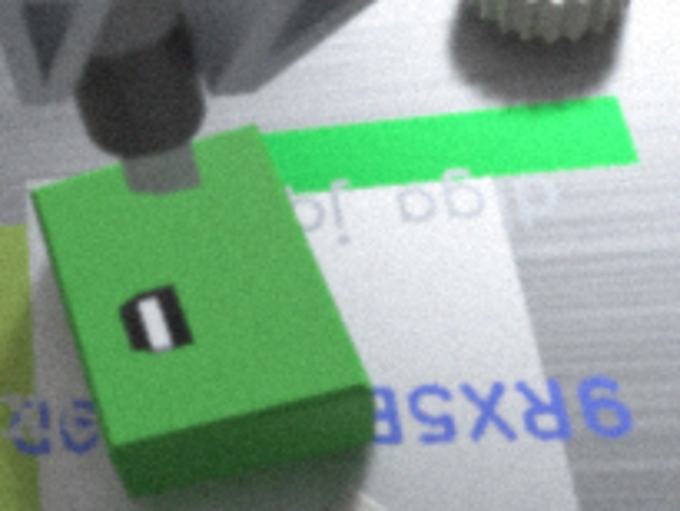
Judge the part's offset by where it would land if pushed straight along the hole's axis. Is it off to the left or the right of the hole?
right
